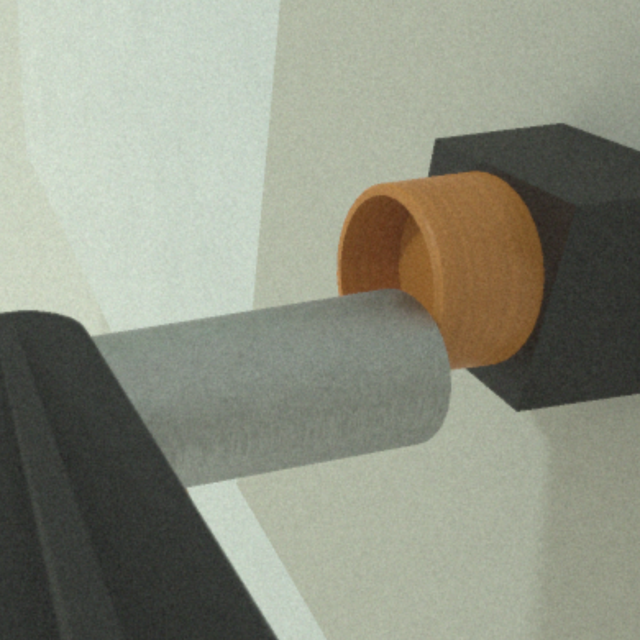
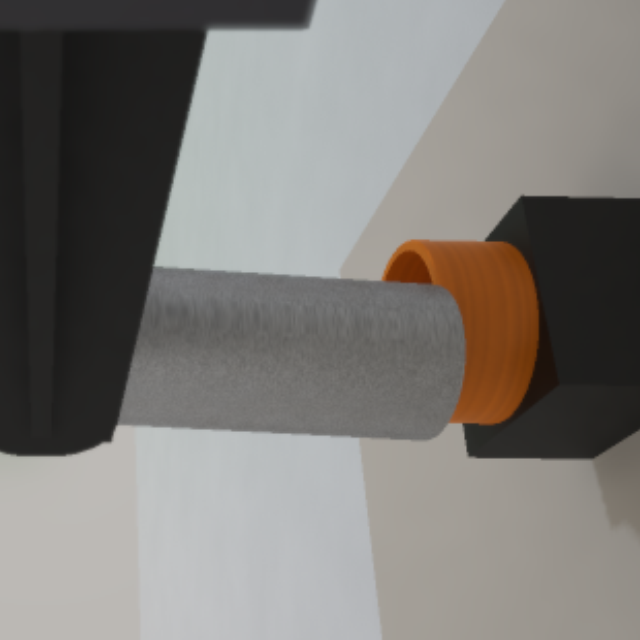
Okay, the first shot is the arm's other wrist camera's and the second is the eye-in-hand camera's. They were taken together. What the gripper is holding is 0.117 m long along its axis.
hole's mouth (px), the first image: [382, 282]
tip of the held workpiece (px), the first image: [397, 366]
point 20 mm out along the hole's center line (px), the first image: [268, 297]
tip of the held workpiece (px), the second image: [427, 362]
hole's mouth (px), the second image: [403, 331]
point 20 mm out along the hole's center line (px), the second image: [293, 329]
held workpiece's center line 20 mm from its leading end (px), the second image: [310, 356]
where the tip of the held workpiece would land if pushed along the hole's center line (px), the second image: [433, 363]
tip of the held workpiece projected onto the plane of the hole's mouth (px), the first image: [403, 366]
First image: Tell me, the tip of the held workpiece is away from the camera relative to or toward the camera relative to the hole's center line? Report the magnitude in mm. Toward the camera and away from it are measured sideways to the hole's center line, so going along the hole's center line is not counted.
2.8 mm toward
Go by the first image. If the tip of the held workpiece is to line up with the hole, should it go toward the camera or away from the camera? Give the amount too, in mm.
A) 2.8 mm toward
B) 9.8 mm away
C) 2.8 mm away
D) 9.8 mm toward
C
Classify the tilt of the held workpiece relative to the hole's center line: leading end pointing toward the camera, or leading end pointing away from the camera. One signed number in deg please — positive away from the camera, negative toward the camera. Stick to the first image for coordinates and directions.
4
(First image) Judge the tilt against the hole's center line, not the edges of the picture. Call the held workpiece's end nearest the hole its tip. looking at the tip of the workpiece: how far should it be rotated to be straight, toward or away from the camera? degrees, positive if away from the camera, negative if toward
-4°
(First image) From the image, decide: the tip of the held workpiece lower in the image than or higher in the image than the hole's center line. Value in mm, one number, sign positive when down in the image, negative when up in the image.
14.4
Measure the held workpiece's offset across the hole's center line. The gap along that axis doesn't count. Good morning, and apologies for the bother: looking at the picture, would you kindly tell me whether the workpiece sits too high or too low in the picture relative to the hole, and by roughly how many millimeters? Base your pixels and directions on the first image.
Too low, by 14.4 mm
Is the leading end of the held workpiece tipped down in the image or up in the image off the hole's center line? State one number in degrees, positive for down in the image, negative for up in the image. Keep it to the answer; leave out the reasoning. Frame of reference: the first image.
-1
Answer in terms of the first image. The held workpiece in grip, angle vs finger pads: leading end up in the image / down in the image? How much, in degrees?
0°
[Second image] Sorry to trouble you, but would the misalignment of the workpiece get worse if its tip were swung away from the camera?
Yes
